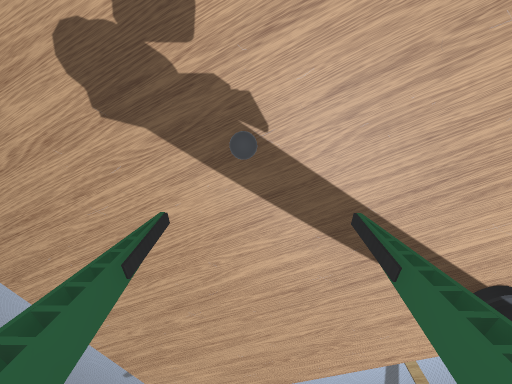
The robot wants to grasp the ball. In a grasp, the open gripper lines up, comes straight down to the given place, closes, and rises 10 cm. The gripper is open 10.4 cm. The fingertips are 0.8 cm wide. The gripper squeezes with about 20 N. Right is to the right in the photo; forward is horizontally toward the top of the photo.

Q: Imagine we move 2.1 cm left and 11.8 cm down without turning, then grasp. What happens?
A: It slips out as the fingers close.

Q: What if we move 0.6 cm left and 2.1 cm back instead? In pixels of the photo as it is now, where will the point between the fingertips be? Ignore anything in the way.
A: (249, 246)

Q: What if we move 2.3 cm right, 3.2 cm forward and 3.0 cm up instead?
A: (324, 191)

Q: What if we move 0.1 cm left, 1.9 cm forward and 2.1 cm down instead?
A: (258, 173)

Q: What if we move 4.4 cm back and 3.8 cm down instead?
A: (259, 237)
